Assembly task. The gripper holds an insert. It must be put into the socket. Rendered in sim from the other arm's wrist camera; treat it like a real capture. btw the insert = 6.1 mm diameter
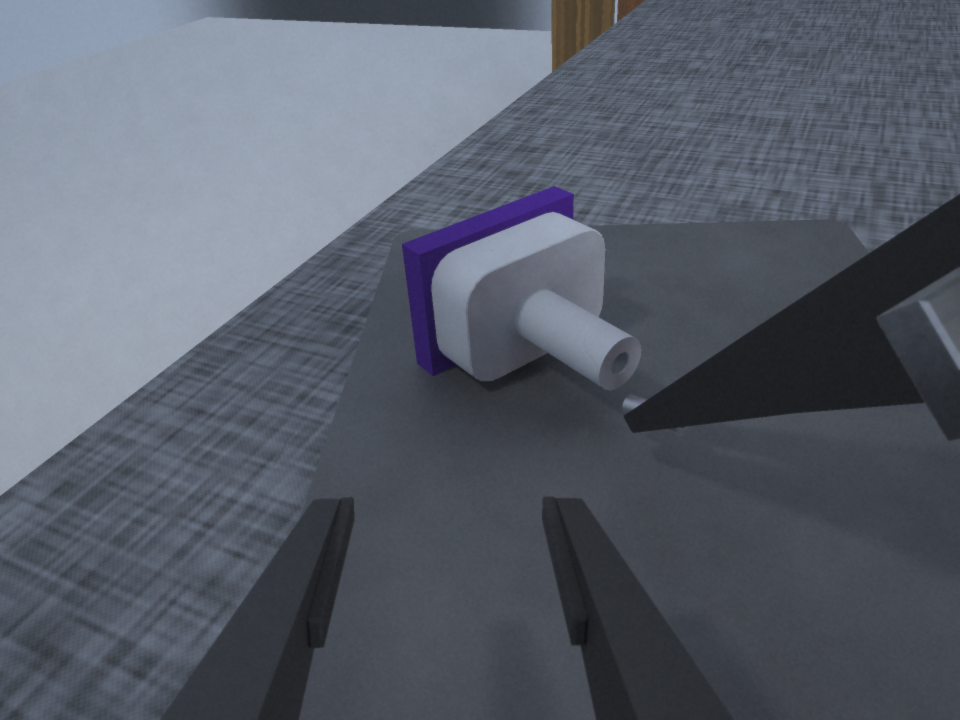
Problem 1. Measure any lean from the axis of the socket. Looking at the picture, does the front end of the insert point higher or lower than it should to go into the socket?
lower
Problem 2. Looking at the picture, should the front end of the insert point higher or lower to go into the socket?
higher
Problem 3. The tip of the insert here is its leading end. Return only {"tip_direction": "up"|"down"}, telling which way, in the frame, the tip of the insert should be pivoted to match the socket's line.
{"tip_direction": "up"}
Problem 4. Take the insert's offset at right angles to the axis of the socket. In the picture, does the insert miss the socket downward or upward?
It misses downward in the picture.
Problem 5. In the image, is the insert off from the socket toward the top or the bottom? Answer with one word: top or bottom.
bottom
